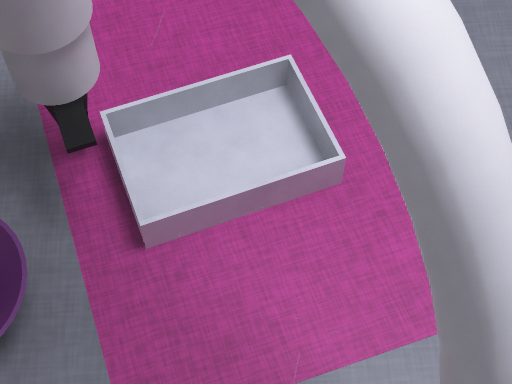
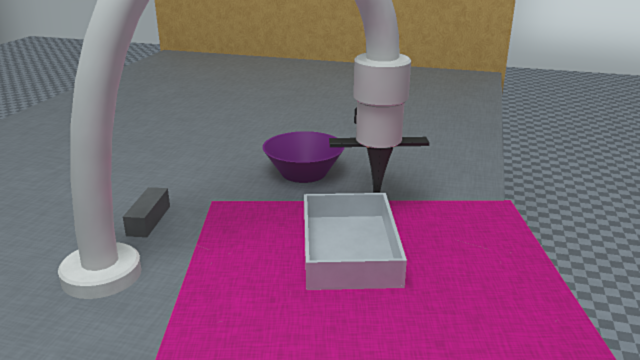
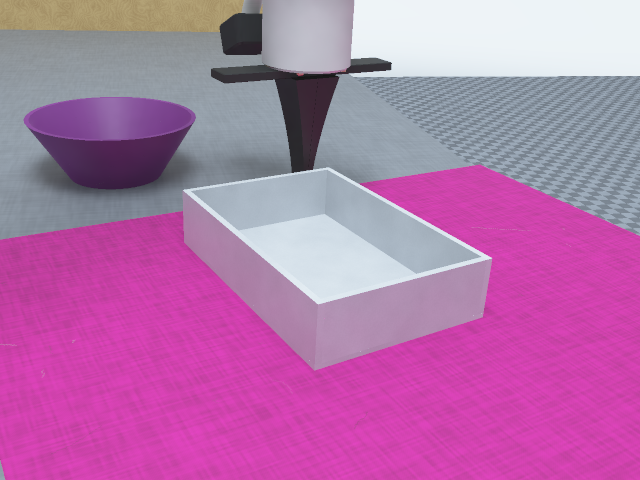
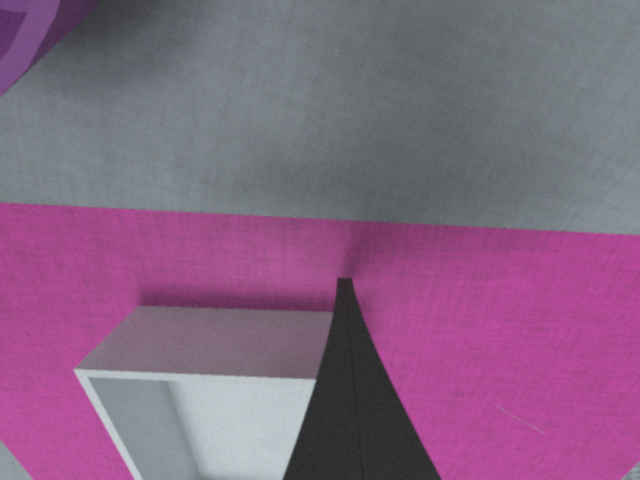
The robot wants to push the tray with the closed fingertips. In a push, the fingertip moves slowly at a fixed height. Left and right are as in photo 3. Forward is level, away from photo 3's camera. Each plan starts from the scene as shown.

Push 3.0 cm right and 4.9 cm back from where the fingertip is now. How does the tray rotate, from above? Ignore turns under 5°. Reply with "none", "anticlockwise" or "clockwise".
clockwise

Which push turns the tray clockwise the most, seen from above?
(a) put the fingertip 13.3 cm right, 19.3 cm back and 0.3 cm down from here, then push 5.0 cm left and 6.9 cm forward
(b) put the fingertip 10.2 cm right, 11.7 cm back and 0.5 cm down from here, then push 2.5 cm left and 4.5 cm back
(b)

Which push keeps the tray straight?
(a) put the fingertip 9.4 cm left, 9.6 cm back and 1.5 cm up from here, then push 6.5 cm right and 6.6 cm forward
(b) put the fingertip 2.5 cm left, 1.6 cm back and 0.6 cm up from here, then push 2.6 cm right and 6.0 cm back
(b)
